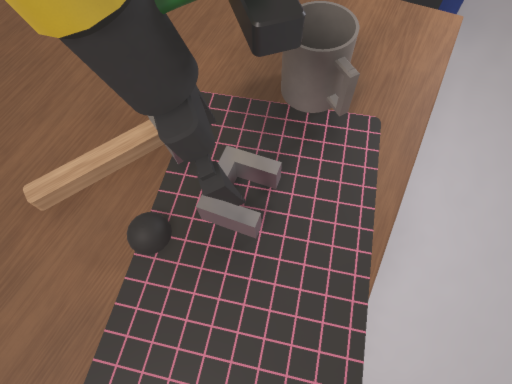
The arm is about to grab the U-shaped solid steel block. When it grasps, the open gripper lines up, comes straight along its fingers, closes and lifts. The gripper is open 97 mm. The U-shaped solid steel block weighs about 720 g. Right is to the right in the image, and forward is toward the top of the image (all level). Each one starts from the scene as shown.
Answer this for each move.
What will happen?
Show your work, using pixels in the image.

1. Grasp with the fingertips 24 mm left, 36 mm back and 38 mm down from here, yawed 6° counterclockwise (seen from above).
Open fingertips: [191, 172] and [223, 247]
Their height above the table: 12 mm
Way in: clear.
The fingers overlap it by 22 mm from their tips.
They meet a corner or a slope.
That's too steep for friction to hold.
Answer: It slips out as the fingers close.

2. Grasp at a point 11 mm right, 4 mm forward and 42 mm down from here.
Open fingertips: [227, 142] and [254, 214]
Their height above the table: 9 mm
Way in: a finger hits the U-shaped solid steel block at [243, 208].
Answer: A finger hits the U-shaped solid steel block on the way in.

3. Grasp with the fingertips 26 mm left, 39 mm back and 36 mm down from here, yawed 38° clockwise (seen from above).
Open fingertips: [185, 252] and [221, 171]
Their height above the table: 15 mm
Way in: a finger hits the U-shaped solid steel block at [218, 162].
Answer: A finger hits the U-shaped solid steel block on the way in.
